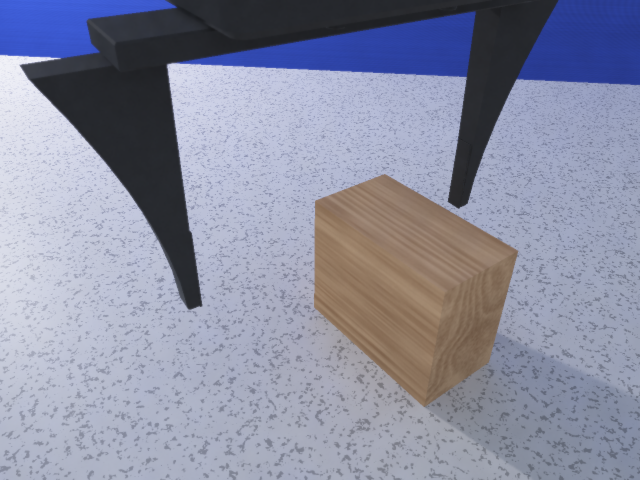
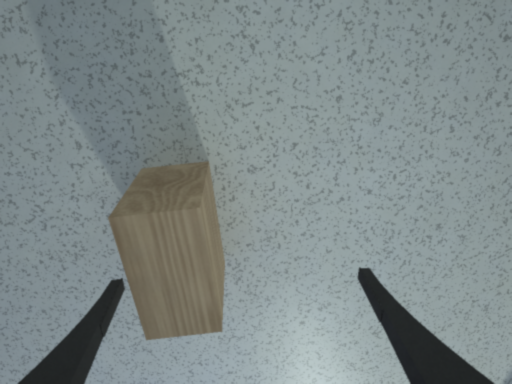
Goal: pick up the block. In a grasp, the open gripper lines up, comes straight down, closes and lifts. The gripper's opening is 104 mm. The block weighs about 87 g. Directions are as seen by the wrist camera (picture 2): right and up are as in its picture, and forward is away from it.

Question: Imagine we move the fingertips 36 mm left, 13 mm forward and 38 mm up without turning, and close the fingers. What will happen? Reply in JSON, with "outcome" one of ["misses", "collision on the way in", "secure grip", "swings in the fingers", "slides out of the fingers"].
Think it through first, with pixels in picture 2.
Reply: Open fingertips: (58, 196) and (277, 189)
Their height above the table: 30 mm
Way in: clear.
The fingers overlap it by 27 mm from their tips.
Width at the pads: 37 mm
Once gripped, the pads press on it head-on.
Weight: about 87 g
Center of mass: (179, 245), 32 mm horizontally from the middle of where it's gripped
The pads can hold that.
Answer: {"outcome": "secure grip"}
